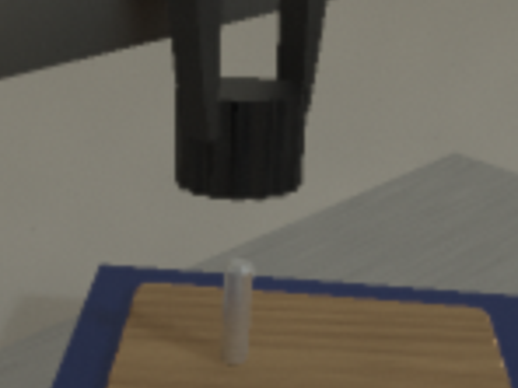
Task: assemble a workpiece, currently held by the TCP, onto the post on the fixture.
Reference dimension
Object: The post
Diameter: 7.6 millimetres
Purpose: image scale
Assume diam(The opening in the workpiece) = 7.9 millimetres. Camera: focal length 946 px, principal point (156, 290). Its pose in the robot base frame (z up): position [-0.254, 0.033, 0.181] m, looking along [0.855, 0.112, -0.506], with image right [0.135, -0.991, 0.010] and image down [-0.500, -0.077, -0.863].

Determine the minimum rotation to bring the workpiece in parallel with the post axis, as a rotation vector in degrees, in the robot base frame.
[2, -7, 0]
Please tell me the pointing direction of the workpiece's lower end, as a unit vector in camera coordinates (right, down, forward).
[0.00, 0.92, 0.39]
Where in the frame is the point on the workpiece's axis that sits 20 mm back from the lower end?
(240, 101)
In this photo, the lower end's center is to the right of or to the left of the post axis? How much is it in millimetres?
left, 1.6 mm
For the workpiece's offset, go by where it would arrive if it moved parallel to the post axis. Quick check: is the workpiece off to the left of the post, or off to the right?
It's off to the left.
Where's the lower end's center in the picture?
(238, 182)
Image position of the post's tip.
(239, 262)
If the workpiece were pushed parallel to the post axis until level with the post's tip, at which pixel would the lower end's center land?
(233, 265)
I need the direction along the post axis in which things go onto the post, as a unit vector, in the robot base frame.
[0.00, 0.00, -1.00]
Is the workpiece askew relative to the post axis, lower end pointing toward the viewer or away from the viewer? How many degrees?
toward, 7°
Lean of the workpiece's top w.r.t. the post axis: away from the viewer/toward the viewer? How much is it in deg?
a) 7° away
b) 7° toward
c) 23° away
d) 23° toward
a
